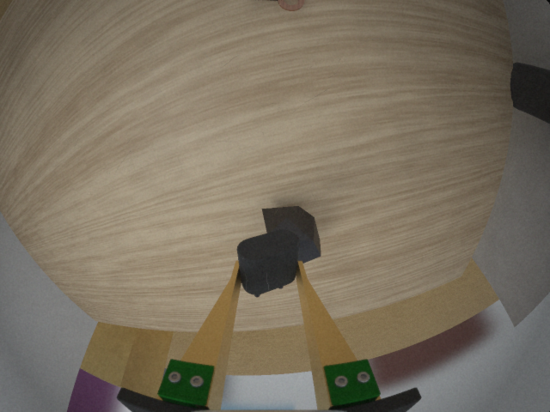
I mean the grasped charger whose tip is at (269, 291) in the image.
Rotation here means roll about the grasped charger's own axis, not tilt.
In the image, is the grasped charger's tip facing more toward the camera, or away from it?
away
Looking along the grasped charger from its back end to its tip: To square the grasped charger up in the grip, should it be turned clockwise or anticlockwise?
clockwise
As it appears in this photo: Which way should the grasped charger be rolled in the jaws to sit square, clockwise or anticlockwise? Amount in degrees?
clockwise, 24°
